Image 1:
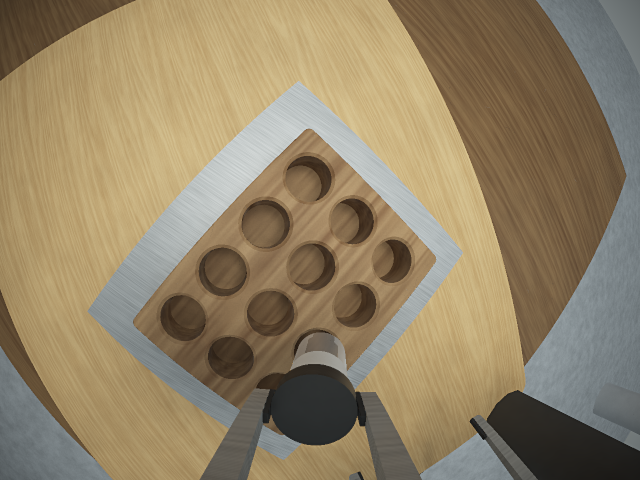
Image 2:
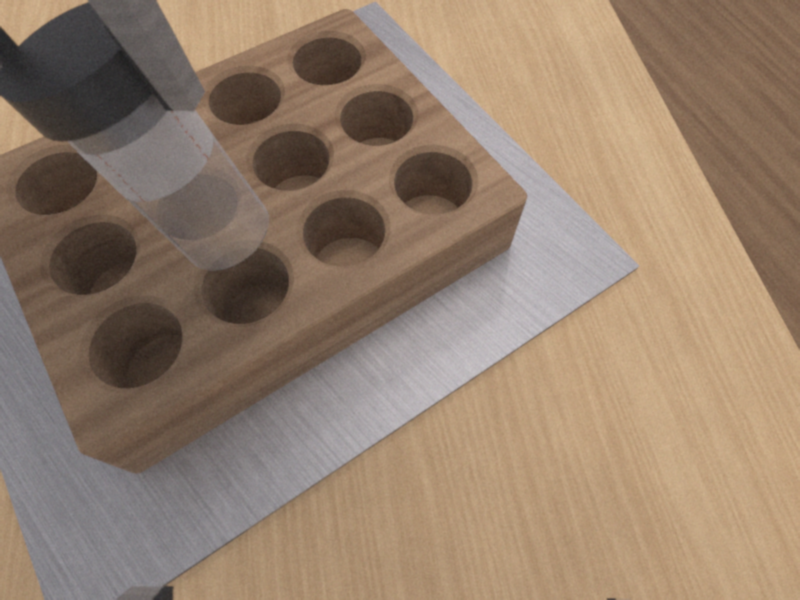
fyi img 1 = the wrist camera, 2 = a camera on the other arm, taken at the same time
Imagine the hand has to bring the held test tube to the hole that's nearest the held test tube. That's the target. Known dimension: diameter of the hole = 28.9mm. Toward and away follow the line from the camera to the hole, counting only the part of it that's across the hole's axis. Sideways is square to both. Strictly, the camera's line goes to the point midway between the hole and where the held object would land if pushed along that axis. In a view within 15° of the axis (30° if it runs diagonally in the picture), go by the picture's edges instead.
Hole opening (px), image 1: (317, 351)
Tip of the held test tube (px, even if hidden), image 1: (321, 354)
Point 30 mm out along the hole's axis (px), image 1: (329, 370)
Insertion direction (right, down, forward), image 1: [-0.23, -0.01, 0.97]
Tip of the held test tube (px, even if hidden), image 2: (229, 234)
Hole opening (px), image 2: (244, 281)
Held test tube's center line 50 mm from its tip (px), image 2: (115, 102)
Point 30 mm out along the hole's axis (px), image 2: (217, 230)
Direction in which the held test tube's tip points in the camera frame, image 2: [0.26, 0.50, 0.82]
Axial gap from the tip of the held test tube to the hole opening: 18.9 mm
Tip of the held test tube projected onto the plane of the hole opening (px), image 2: (244, 265)
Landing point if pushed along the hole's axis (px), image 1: (314, 343)

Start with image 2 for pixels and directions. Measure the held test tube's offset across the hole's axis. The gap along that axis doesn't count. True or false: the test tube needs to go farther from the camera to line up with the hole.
False

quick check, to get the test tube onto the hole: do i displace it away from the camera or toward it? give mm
toward the camera, 5.5 mm

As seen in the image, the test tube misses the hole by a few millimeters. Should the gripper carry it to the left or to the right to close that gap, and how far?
To the left, 2.5 mm

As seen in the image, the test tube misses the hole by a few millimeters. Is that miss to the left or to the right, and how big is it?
To the right, 2.5 mm

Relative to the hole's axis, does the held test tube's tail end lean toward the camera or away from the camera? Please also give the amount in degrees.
Away, 12°

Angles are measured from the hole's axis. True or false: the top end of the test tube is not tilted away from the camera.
False
